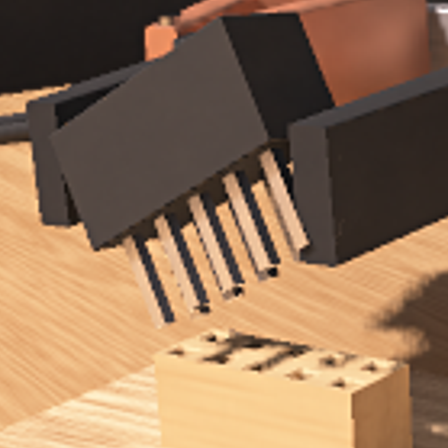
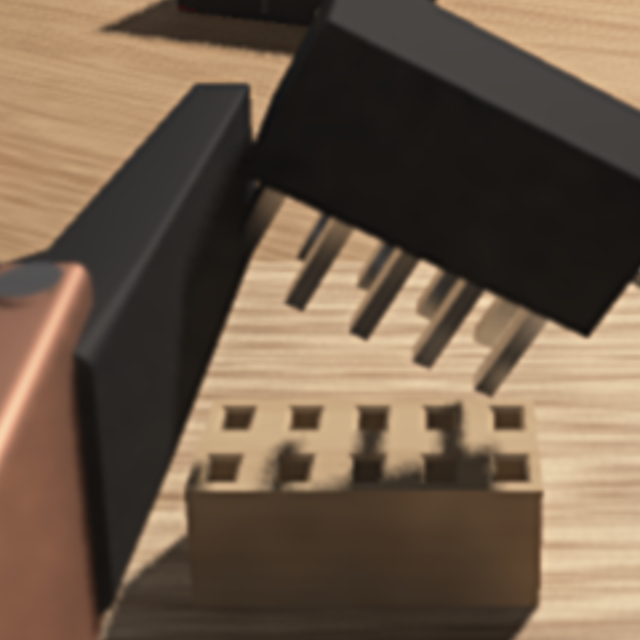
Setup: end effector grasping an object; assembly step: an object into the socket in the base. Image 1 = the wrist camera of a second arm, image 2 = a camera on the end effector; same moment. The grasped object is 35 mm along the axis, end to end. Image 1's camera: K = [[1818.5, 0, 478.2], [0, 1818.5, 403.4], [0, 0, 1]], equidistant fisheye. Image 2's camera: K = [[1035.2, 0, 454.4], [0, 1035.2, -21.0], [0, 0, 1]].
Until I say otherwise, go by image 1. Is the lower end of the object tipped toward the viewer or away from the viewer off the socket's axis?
Toward
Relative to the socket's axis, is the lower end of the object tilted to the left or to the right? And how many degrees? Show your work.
Lower end at (252, 282)
30 mm back along its center line: (179, 100)
If it were straight, that would be at (239, 83)
The difference has a component of 62.5 px to the left
At about 6.76 px/mm, that's 62.5 / 6.76 = 9.2 mm
Its tail end leans asin(9.2 / 30) = 18° that way, so its lower end points to the right
Answer: 18° right
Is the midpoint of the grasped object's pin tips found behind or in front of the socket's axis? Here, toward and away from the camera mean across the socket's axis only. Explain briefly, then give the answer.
Image 1: lower end at (252, 282), socket at (278, 358)
Image 2: lower end at (362, 306), socket at (368, 442)
Let g be the gap along the axis, d the offset away from image 1's camera, and s the offset to the right in image 1
s ≈ -3.2 mm
In image 1 it looks 11.5 mm out along the axis: 0.95 g + 0.31 d = 11.5
In image 2 it looks 14.4 mm out along the axis: 0.76 g - 0.53 d - 0.37 s = 14.4
Solving: g = 13.8 mm, d = -5.2 mm
Answer: In front
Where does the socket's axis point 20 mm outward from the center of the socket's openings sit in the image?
(270, 232)
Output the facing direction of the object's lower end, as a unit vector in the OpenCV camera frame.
[0.38, 0.92, -0.03]
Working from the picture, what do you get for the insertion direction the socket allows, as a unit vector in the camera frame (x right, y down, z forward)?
[0.03, 0.94, 0.34]
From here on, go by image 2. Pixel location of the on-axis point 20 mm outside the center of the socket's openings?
(364, 288)
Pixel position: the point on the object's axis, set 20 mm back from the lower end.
(445, 178)
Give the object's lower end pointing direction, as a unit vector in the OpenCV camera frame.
[-0.49, 0.81, 0.34]
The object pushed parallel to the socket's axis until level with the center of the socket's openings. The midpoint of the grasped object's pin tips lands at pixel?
(365, 406)
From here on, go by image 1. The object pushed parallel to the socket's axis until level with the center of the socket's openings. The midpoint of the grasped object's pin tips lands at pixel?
(258, 370)
